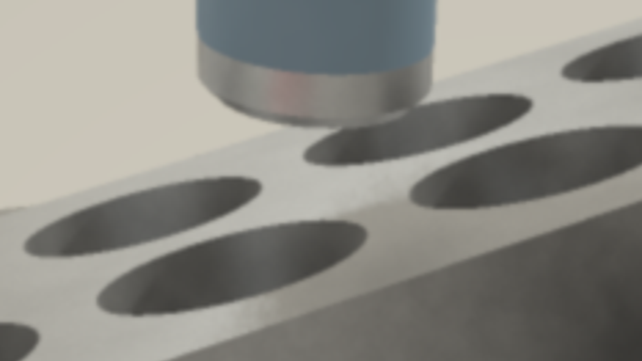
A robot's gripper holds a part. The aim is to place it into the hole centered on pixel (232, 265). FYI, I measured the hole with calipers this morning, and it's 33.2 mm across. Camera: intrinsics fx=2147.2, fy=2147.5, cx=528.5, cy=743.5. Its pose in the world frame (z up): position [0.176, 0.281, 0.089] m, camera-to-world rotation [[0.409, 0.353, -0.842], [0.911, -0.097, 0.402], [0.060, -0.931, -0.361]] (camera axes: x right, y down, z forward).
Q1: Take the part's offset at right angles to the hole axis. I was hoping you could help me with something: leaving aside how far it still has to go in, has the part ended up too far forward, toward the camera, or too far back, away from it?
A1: back
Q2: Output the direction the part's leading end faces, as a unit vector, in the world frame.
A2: [-0.24, 0.08, -0.97]
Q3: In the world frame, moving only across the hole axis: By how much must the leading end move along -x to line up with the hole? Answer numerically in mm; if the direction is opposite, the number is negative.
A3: -13
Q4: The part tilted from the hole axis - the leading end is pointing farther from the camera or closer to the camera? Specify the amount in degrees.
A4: Farther, 10°
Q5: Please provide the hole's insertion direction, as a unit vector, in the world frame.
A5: [0.00, 0.29, -0.96]
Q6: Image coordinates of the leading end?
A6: (314, 93)
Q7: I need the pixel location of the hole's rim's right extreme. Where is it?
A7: (367, 231)
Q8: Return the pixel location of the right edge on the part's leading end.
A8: (413, 94)
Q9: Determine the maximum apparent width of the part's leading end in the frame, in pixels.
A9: 202 px
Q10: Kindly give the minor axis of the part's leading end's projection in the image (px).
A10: 68 px
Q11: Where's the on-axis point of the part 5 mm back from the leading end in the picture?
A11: (315, 52)
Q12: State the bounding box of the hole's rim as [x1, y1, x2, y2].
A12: [97, 219, 367, 315]
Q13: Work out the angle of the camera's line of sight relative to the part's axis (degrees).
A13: 71°
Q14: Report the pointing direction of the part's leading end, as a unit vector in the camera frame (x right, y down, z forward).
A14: [-0.09, 0.81, 0.58]
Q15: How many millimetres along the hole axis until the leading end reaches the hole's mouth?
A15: 14 mm
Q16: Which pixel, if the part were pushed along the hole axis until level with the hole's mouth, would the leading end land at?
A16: (342, 203)
